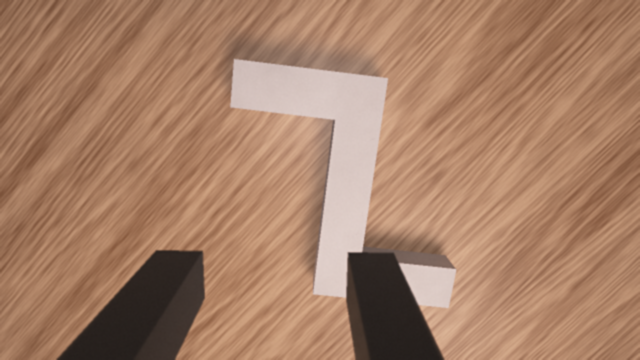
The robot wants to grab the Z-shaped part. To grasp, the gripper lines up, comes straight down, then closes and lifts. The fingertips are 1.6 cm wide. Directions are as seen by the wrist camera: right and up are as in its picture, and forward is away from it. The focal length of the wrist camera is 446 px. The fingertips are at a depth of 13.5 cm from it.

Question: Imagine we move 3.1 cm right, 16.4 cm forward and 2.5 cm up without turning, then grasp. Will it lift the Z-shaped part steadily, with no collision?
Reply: Yes
